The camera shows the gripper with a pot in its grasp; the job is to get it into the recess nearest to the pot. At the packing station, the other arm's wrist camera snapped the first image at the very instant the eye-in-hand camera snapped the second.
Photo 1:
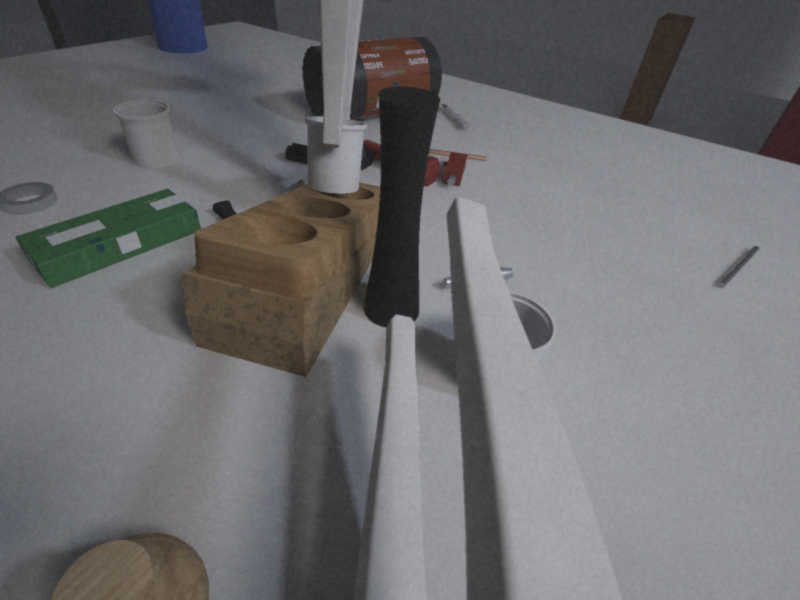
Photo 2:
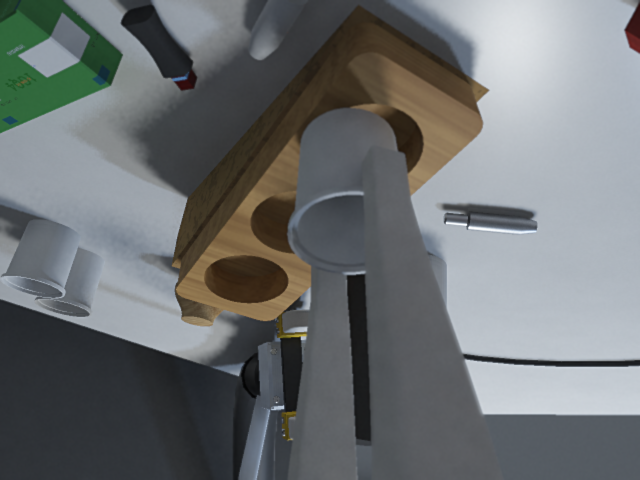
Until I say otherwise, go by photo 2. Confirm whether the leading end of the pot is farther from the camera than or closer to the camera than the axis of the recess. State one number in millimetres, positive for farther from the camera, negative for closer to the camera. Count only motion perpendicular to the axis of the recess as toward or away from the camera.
-4
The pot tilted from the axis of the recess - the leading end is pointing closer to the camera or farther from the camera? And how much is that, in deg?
farther, 1°
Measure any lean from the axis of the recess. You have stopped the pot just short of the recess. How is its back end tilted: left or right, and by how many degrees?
Left, 2°
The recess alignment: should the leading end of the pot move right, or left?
right
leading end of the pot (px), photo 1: (333, 186)
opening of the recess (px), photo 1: (344, 191)
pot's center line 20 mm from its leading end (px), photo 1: (334, 152)
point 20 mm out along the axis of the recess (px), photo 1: (347, 157)
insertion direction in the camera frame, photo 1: [-0.14, 0.88, 0.44]
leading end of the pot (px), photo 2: (348, 147)
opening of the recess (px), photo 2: (367, 150)
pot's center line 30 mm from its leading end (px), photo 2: (350, 217)
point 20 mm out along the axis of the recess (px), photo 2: (372, 194)
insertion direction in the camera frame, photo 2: [-0.02, -0.78, 0.63]
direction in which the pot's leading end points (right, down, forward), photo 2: [0.01, -0.77, 0.64]
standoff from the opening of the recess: 2 mm
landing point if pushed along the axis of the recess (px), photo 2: (347, 144)
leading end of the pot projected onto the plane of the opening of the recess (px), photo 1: (333, 189)
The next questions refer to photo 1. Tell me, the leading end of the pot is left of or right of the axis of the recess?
left
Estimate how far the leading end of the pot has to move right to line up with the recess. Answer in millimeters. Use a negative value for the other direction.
7
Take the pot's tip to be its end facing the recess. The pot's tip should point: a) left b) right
a
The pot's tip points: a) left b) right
b
